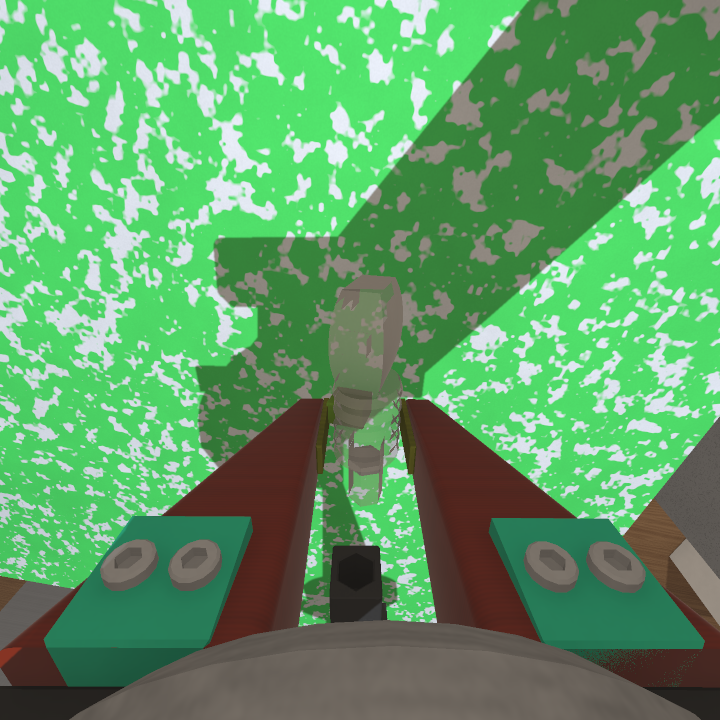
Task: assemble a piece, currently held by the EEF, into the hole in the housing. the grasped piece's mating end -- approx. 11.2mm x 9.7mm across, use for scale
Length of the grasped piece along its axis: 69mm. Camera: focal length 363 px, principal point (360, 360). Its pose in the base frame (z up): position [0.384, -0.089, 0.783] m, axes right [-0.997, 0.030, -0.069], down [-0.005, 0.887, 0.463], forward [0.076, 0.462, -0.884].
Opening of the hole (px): (356, 569)
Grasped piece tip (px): (365, 494)
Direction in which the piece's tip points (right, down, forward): [-0.01, 0.90, 0.43]
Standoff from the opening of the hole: 2.27 cm
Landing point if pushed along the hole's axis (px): (364, 542)
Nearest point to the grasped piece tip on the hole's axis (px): (356, 520)
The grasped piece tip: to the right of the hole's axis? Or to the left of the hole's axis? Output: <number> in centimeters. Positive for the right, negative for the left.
0.25
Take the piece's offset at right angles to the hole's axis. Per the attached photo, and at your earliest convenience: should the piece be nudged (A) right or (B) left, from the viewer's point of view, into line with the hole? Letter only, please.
B
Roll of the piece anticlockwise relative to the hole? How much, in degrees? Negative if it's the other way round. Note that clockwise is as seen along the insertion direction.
-17
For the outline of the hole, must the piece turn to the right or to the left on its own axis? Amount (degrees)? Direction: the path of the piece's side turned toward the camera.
17 deg right
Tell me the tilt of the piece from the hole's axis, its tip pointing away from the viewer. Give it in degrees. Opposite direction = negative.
0
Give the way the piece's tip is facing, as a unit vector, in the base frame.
[0.04, 1.00, 0.04]
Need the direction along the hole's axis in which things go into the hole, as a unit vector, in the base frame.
[0.04, 1.00, 0.04]
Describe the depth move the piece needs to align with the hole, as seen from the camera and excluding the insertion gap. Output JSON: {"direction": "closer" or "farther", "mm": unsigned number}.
{"direction": "closer", "mm": 10.1}
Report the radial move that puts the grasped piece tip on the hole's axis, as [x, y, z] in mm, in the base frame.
[2.0, -0.5, 10.2]
